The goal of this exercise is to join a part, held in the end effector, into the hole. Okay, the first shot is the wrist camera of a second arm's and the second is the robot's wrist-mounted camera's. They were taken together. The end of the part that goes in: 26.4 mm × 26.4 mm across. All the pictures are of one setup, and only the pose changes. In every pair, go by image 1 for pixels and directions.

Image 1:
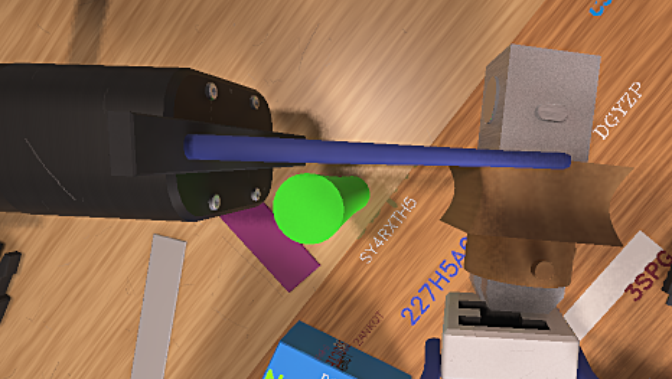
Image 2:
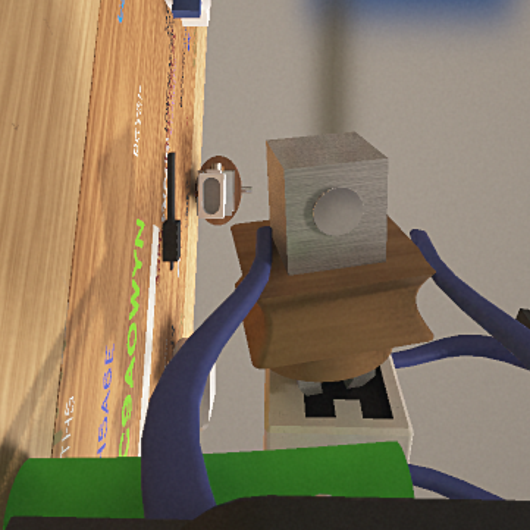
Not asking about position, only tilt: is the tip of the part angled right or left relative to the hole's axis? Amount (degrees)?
3 degrees left
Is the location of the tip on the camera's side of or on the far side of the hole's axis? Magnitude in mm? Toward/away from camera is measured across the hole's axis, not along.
6.2 mm to the far side
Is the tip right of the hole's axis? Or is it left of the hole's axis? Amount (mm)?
3.5 mm right
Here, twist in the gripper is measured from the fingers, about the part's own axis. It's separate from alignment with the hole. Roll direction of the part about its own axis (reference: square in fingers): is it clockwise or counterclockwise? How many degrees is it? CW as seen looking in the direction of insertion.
11 degrees counterclockwise
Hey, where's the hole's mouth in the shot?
(500, 314)

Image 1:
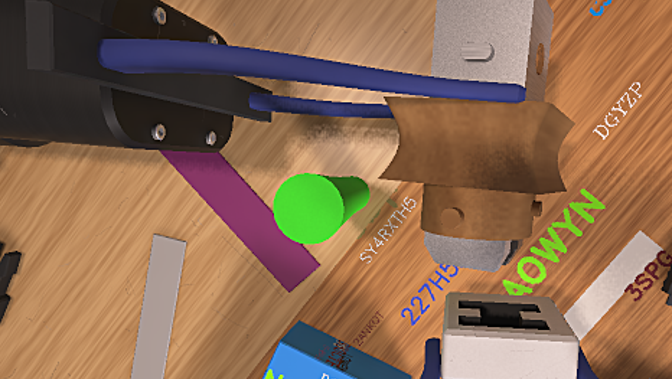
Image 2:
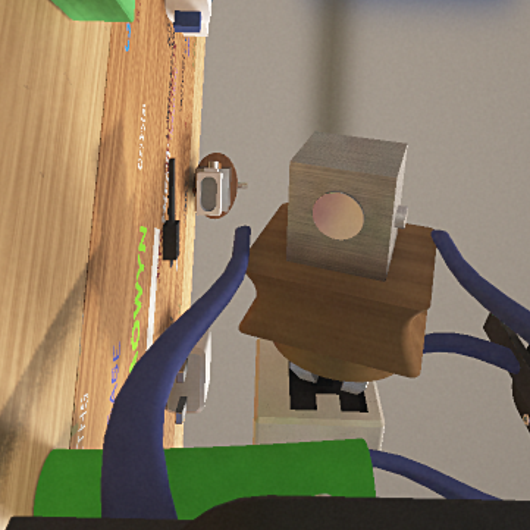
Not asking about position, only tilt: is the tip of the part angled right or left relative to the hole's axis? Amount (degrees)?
2 degrees left
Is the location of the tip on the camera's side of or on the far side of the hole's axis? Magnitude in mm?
1.7 mm to the camera's side
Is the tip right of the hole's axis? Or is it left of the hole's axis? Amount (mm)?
10.2 mm left
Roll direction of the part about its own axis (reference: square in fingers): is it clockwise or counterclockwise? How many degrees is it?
19 degrees clockwise
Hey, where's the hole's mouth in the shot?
(500, 314)

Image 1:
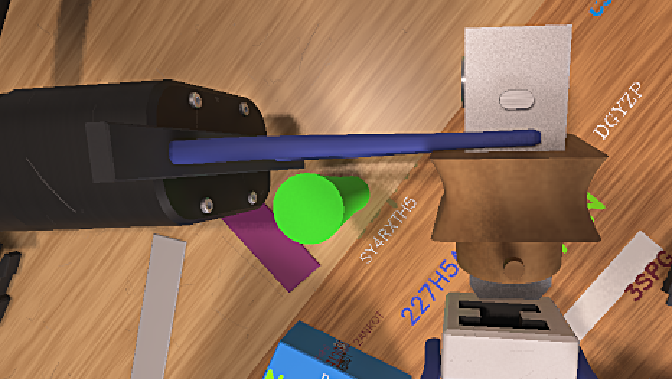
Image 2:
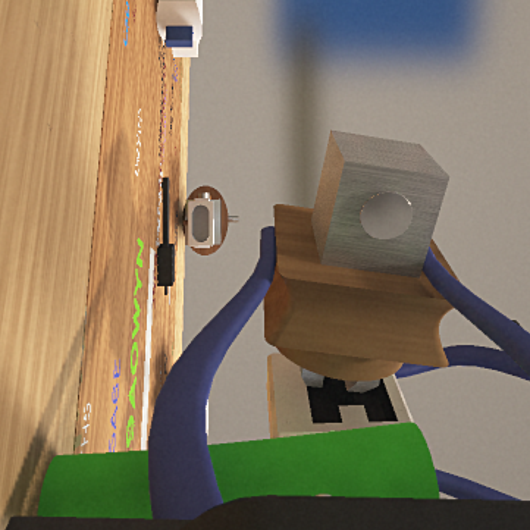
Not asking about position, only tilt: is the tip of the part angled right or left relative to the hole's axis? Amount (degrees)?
2 degrees right
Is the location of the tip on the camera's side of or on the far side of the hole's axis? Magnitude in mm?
6.2 mm to the far side
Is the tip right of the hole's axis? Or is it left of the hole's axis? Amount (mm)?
1.6 mm right
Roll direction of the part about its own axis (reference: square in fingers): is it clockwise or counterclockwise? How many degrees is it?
2 degrees counterclockwise
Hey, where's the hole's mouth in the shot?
(500, 314)

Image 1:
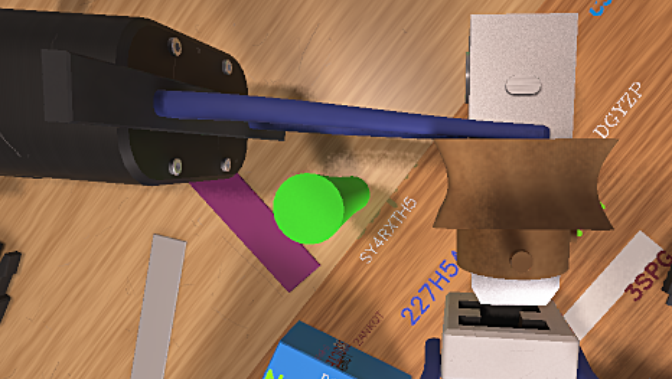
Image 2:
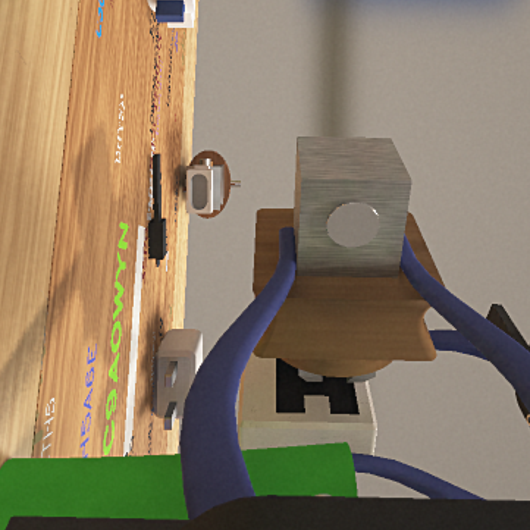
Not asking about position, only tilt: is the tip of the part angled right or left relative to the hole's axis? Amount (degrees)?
2 degrees right
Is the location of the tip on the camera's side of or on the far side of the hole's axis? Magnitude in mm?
5.8 mm to the camera's side
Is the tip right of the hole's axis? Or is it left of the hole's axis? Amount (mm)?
2.8 mm right
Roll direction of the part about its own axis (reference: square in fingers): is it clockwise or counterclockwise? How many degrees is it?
0 degrees
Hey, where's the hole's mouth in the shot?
(500, 314)

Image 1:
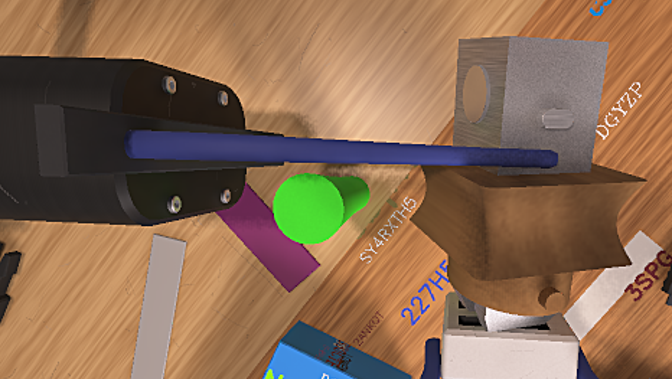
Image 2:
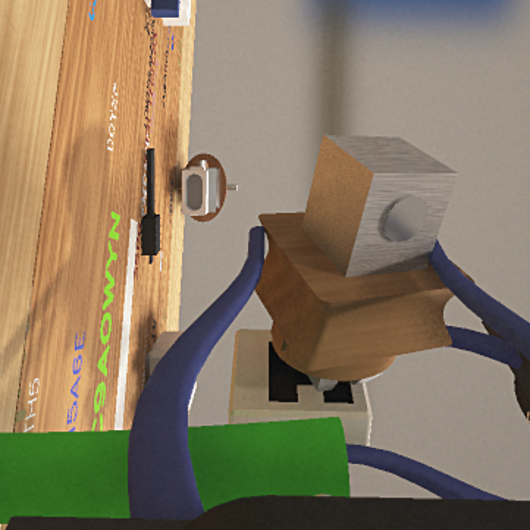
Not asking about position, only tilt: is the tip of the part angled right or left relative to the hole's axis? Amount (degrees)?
2 degrees left
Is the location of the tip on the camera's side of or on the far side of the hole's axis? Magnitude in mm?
7.2 mm to the camera's side
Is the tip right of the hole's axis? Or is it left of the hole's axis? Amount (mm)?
0.6 mm right
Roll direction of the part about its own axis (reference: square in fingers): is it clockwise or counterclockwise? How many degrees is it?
24 degrees counterclockwise
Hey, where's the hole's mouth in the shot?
(500, 314)

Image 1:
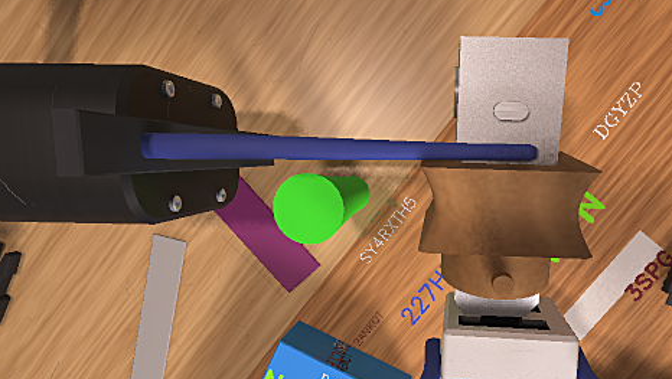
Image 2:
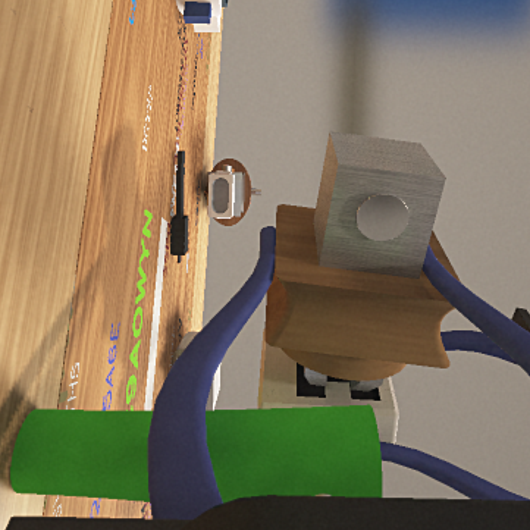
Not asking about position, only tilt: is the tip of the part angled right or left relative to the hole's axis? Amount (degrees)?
0 degrees
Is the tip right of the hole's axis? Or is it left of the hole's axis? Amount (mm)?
3.1 mm left
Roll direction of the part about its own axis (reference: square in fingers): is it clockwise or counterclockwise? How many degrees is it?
1 degree clockwise
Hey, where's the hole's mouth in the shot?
(500, 314)
